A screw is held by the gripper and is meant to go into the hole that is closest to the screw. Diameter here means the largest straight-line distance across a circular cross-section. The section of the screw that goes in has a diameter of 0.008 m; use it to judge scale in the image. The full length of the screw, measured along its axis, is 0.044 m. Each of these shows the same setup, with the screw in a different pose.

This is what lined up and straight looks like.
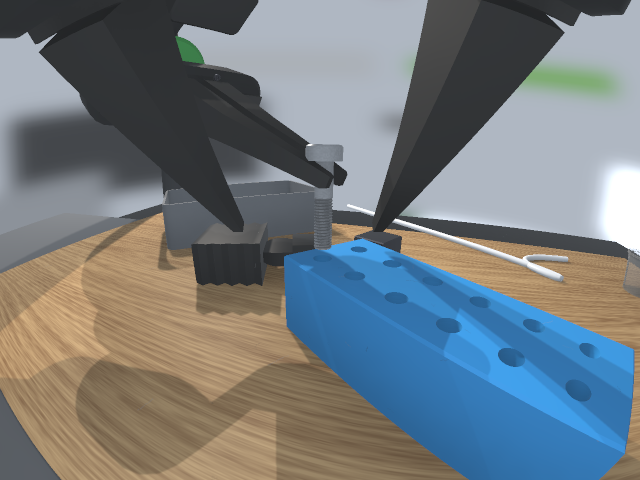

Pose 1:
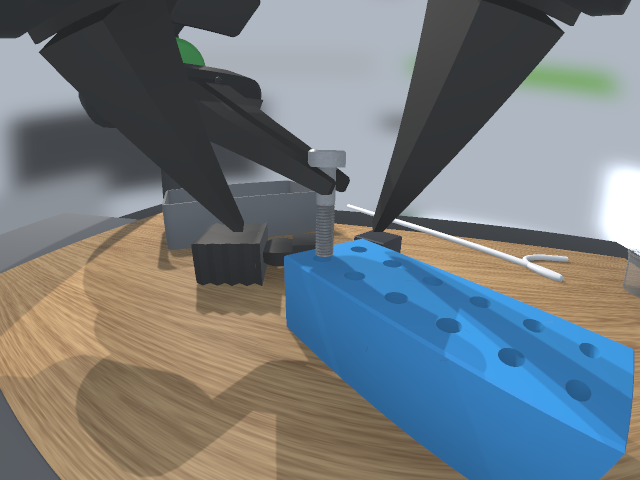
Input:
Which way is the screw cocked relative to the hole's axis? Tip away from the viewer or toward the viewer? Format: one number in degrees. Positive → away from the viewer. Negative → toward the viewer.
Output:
0

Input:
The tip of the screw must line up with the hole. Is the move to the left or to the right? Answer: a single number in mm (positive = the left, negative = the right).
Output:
0.8
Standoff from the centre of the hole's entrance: 3.0 mm

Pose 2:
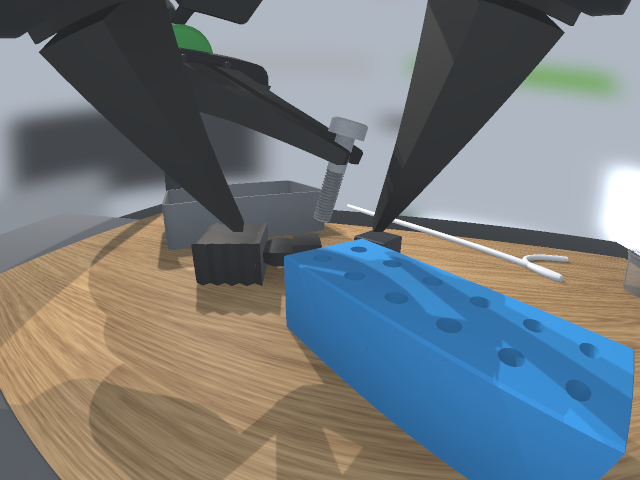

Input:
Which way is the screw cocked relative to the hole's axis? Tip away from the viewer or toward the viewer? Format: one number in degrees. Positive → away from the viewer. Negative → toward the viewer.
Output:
5

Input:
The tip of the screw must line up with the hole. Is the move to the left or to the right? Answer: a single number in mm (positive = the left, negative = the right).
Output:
-0.7
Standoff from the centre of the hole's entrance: 17.0 mm

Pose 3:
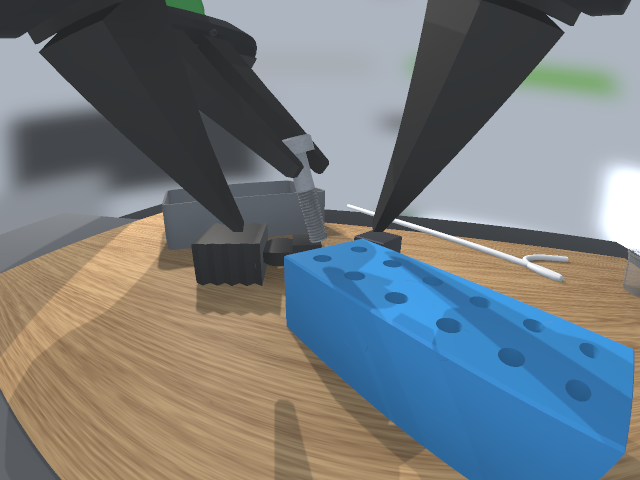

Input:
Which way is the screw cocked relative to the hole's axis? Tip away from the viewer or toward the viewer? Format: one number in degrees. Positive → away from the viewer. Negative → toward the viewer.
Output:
1

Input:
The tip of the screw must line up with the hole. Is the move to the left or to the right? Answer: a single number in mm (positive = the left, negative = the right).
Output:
-1.6
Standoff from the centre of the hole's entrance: 9.2 mm

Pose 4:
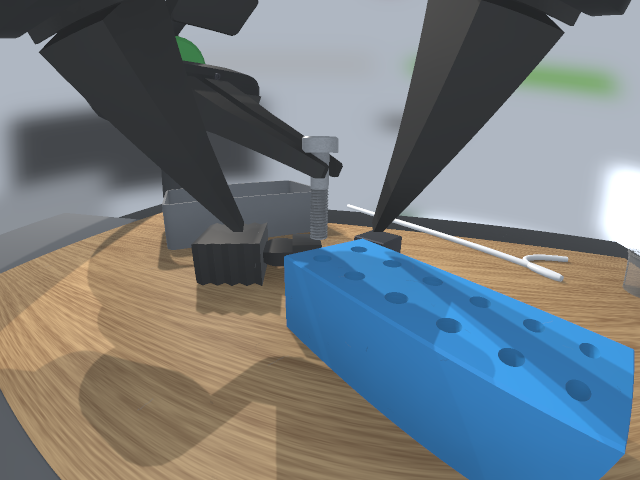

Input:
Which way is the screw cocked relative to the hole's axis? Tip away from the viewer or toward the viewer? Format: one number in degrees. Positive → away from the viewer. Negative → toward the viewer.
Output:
0

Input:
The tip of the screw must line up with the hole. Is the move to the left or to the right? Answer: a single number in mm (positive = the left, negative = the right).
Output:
-1.8
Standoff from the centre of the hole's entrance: 8.5 mm

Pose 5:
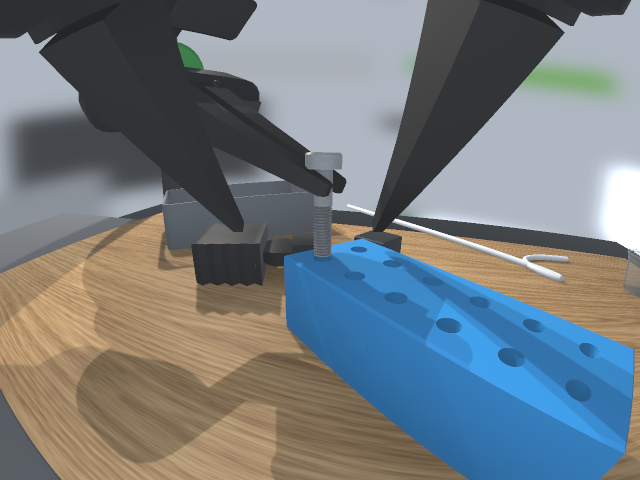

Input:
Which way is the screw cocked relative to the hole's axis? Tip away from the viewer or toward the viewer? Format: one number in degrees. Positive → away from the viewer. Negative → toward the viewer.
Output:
0

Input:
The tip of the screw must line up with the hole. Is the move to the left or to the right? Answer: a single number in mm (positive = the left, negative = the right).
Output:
0.0
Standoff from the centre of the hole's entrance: 1.9 mm

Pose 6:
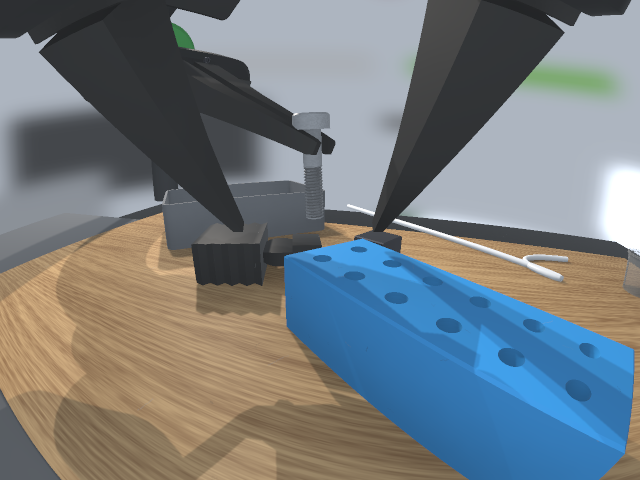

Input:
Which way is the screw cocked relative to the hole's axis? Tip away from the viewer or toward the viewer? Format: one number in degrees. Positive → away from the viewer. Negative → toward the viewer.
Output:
4

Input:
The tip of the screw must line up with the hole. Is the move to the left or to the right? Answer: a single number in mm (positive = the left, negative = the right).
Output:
-3.6
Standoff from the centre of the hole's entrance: 18.2 mm

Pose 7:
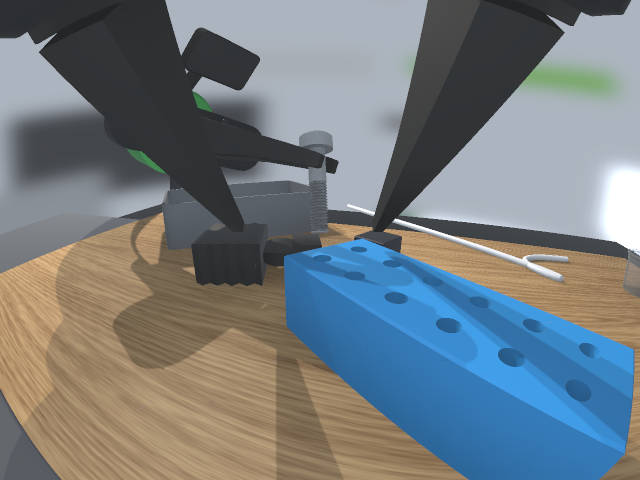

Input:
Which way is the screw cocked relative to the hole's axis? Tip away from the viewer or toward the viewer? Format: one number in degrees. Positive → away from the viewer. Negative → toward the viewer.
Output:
-21

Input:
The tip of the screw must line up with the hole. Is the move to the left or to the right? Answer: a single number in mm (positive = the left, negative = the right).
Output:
-1.3
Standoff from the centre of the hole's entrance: 11.9 mm
